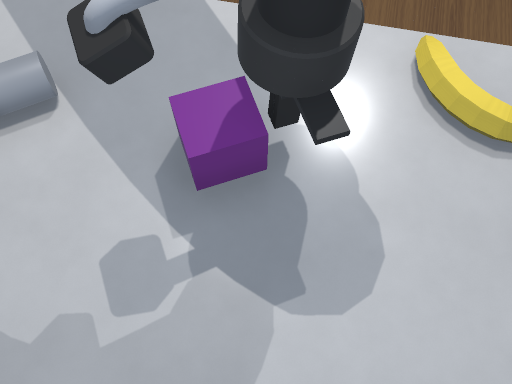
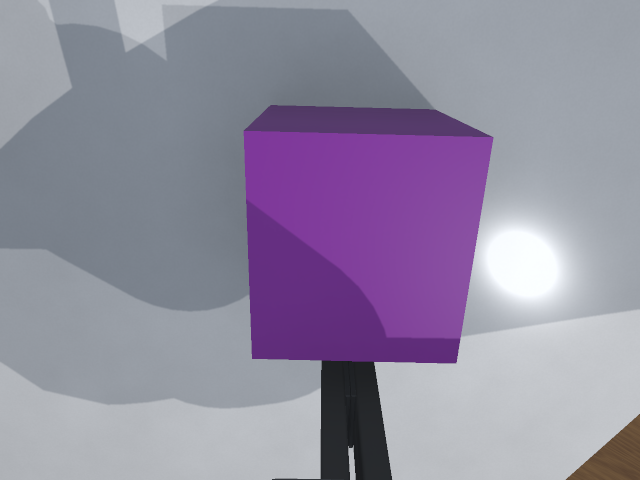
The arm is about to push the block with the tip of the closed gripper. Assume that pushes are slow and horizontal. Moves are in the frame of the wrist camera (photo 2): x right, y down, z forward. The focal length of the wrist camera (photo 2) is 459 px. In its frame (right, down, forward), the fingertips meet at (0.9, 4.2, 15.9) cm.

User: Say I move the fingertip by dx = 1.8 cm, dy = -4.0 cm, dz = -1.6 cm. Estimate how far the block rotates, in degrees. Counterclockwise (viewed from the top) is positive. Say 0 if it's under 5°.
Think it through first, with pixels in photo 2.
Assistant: The push goes from (345, 361) to (407, 245).
In photo 2, it goes mostly up.
The center of mass is at (353, 220).
The push's line passes right of the center of mass.
Pushing up, right of the center of mass, turns it counterclockwise.
Answer: 22
